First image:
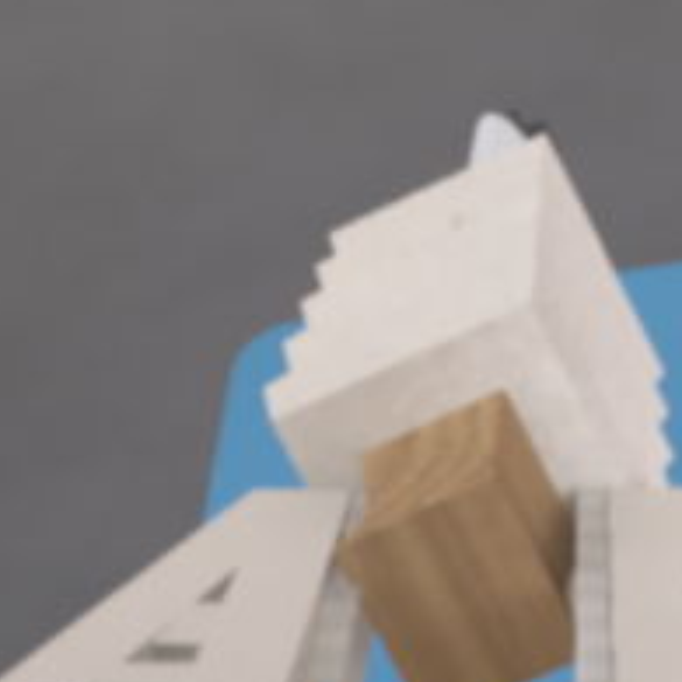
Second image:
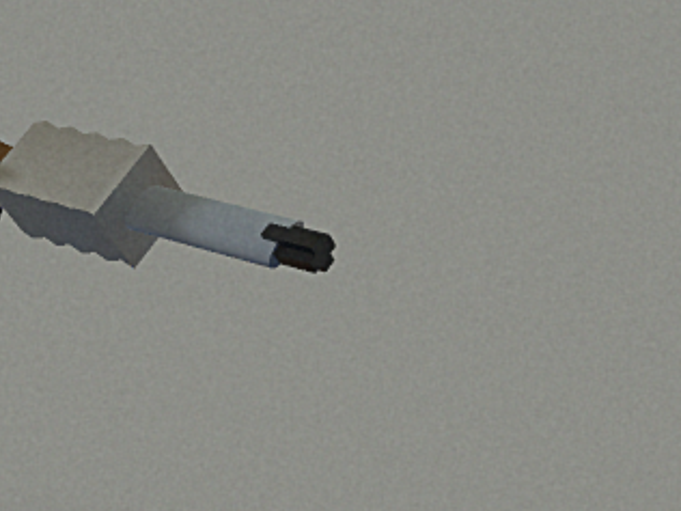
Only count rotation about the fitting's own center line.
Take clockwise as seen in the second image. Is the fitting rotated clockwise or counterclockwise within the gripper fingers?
Clockwise
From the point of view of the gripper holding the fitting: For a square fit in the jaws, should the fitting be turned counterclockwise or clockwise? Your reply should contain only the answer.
Clockwise
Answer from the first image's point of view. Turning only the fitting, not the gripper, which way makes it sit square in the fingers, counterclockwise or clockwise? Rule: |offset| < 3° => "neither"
Clockwise
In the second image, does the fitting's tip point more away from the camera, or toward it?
Toward
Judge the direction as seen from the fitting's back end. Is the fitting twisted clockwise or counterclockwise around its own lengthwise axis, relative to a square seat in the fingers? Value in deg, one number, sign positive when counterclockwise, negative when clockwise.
25.4
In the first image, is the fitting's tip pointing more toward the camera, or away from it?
Away
